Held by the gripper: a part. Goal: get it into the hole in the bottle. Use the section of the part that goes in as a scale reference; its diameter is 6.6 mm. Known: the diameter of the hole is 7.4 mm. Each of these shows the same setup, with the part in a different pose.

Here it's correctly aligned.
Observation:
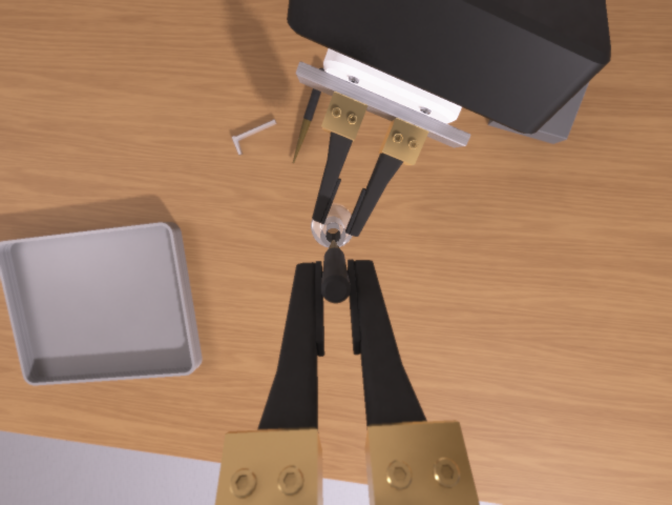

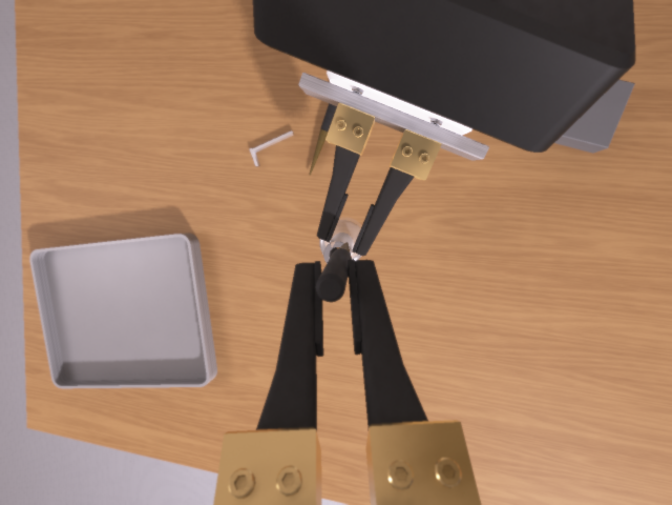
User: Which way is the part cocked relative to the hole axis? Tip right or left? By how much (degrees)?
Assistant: 0 degrees
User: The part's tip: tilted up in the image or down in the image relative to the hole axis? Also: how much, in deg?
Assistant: 0 degrees
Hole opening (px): (337, 255)

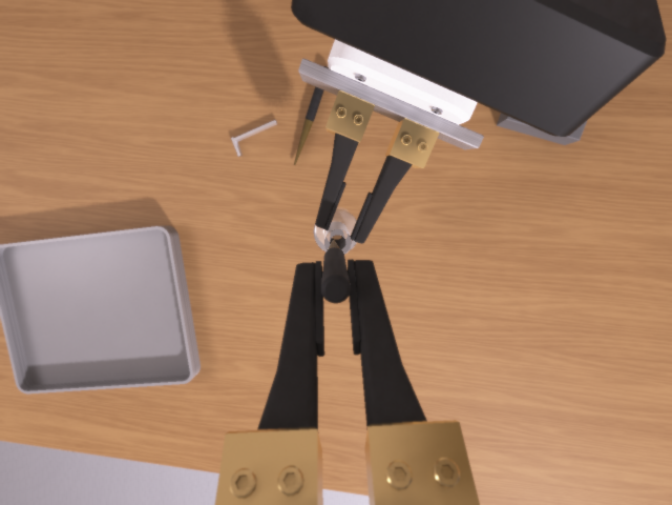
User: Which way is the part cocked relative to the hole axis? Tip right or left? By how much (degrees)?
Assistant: 0 degrees
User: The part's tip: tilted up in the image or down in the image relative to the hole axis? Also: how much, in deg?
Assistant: 0 degrees
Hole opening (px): (337, 242)

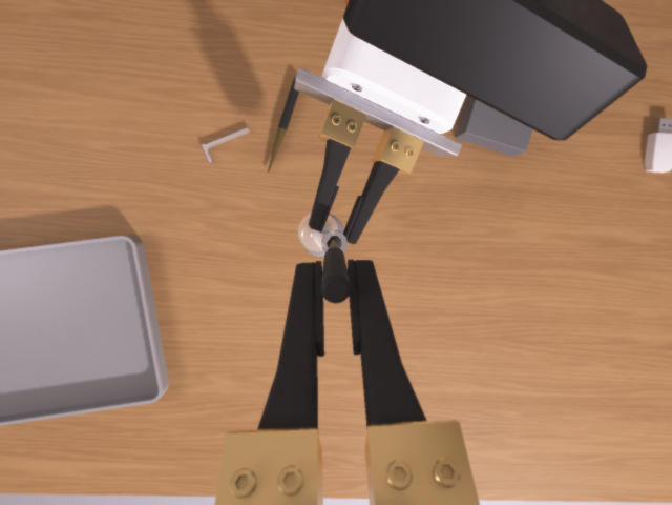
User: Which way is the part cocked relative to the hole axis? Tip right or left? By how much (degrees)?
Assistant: 9 degrees right
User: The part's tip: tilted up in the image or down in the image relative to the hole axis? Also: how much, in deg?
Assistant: 2 degrees up
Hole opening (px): (334, 243)

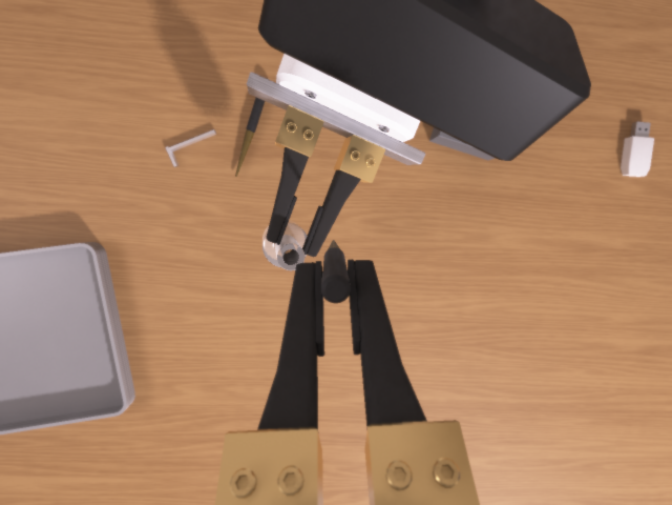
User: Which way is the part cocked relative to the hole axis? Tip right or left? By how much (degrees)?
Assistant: 10 degrees right
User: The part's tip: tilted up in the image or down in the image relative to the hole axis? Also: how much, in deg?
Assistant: 1 degree up
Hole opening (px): (291, 257)

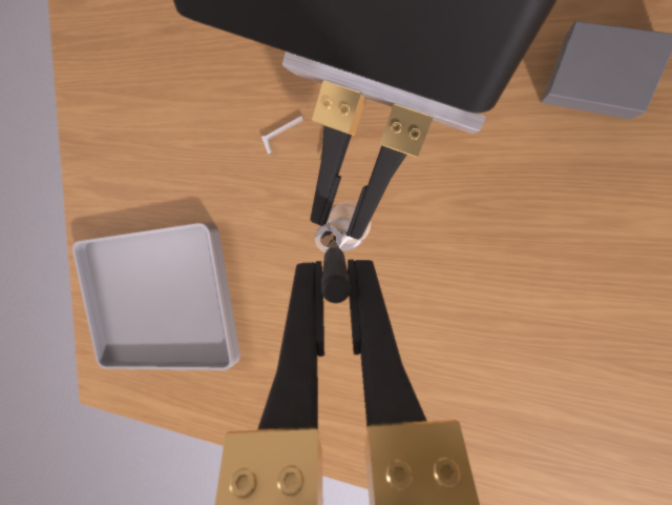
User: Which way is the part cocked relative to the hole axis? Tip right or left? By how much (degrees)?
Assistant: 12 degrees left
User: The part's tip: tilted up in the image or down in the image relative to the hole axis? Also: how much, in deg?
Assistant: 1 degree down
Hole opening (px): (327, 239)

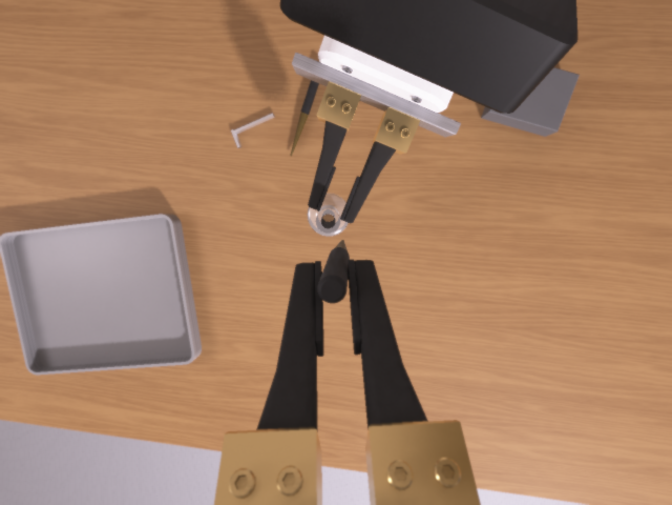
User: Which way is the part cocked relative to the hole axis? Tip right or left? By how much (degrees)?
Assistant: 4 degrees right
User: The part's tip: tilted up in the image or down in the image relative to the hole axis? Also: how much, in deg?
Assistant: 0 degrees
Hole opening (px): (328, 221)
